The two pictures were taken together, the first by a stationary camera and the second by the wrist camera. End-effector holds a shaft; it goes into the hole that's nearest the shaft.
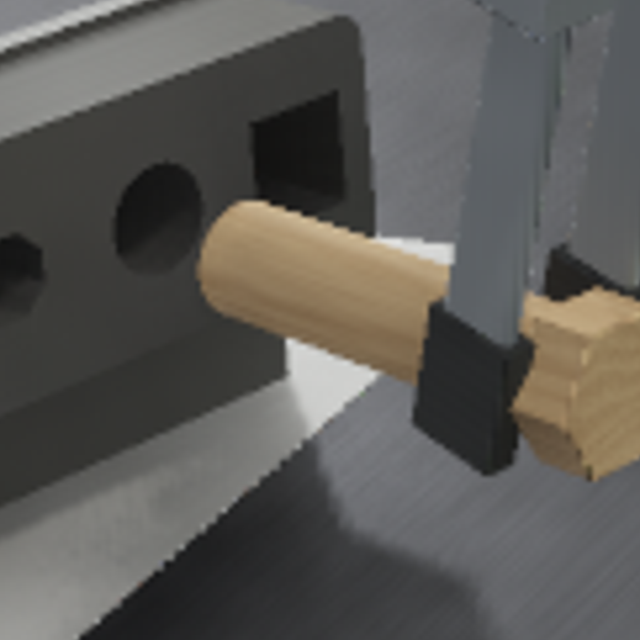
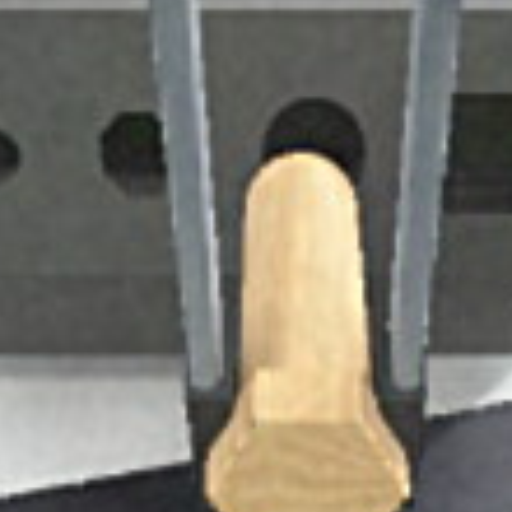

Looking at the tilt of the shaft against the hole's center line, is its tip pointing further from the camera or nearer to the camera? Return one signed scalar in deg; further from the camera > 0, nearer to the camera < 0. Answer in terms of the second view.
-2
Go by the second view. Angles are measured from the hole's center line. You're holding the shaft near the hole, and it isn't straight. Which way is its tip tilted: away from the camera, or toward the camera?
toward
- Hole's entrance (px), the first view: (158, 220)
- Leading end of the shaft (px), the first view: (242, 257)
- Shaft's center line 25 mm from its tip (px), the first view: (356, 298)
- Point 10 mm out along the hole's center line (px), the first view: (199, 233)
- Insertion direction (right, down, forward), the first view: [-0.68, -0.24, 0.69]
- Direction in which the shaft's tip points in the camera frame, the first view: [-0.69, -0.26, 0.67]
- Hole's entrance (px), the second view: (314, 155)
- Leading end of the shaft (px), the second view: (300, 212)
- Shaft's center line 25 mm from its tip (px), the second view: (302, 287)
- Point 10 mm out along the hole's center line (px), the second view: (314, 178)
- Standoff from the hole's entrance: 22.6 mm
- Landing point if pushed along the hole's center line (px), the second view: (301, 158)
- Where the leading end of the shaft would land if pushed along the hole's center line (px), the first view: (148, 227)
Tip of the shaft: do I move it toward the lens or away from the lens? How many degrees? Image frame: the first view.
Away from the lens, 2°
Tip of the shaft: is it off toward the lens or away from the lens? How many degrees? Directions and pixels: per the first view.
Toward the lens, 2°
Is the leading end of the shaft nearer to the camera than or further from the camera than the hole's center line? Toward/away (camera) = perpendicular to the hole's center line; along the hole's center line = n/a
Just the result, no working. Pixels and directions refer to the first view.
Nearer
